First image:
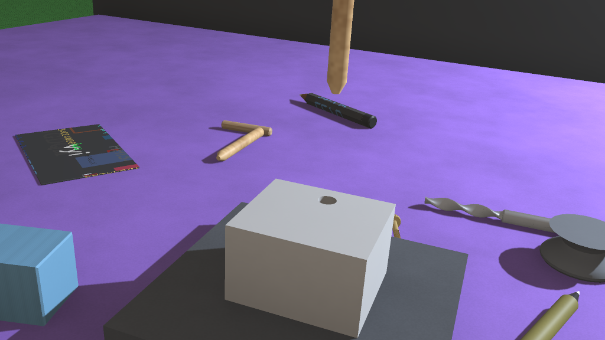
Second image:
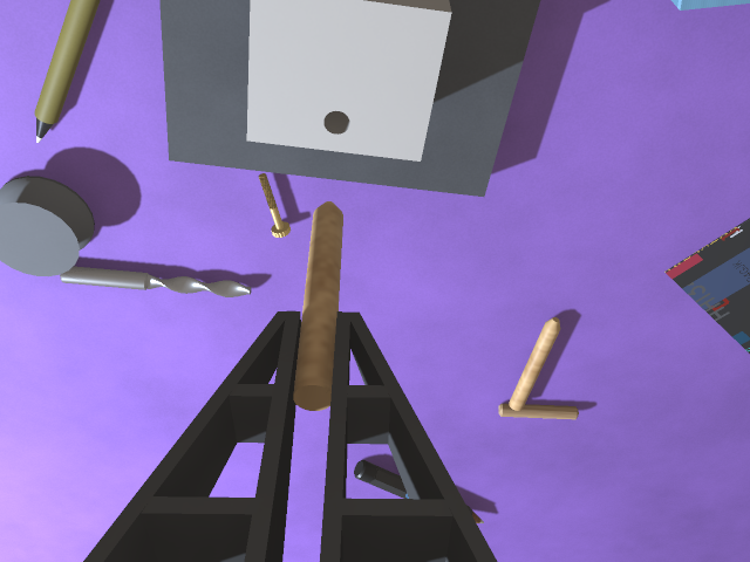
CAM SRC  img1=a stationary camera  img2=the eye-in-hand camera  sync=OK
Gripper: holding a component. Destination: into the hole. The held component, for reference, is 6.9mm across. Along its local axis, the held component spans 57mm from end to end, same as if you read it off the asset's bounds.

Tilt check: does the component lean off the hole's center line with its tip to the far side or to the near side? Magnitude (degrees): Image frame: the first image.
0°
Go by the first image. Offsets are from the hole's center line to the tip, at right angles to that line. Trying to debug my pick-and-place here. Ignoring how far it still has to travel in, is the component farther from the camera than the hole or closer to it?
Closer
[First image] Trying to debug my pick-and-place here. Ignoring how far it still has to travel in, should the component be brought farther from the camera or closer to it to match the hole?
Farther
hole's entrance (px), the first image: x=327, y=200
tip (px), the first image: x=335, y=93
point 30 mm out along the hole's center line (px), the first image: x=333, y=125
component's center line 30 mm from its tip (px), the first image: x=343, y=3
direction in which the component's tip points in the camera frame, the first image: [-0.06, 0.92, 0.39]
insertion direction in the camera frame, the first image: [-0.06, 0.92, 0.39]
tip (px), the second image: x=329, y=206
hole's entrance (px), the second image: x=336, y=122
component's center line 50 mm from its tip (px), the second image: x=315, y=368
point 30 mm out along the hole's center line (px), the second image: x=331, y=182
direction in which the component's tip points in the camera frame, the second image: [0.00, -0.66, 0.75]
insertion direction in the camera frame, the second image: [0.00, -0.66, 0.75]
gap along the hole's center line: 42 mm
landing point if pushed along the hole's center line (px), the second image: x=336, y=117
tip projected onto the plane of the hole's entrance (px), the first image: x=326, y=202
